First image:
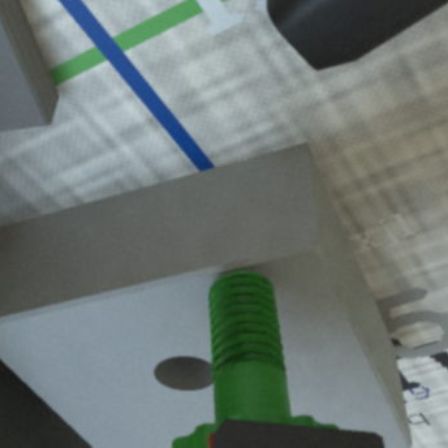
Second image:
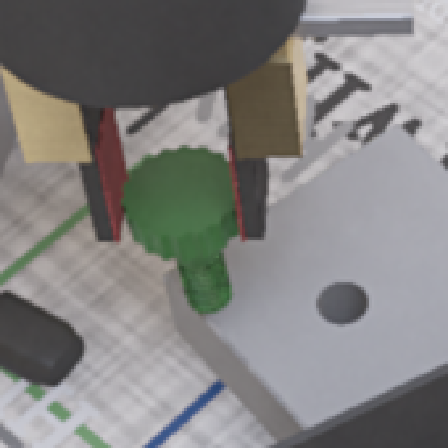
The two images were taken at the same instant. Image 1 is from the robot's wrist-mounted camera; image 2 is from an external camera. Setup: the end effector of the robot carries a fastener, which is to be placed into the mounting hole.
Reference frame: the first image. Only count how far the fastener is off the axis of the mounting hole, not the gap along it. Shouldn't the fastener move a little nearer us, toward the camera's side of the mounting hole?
No

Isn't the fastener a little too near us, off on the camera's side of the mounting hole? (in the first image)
Yes

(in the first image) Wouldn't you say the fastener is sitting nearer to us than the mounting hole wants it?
Yes

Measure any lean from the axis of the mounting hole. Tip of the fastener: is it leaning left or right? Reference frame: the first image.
Left.

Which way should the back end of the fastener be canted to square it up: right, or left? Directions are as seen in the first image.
It should be canted left.

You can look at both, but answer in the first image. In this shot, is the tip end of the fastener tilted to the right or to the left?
It's tilted to the left.

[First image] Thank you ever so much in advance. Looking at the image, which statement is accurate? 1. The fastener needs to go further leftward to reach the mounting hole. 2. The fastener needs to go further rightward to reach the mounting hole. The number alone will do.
1

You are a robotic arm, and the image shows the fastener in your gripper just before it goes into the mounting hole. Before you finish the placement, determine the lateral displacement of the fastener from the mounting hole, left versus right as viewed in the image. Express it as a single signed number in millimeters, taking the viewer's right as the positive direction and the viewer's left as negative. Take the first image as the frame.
+10.0 mm

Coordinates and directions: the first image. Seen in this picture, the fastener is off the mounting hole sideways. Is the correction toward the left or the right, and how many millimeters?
Toward the left, 10.0 mm
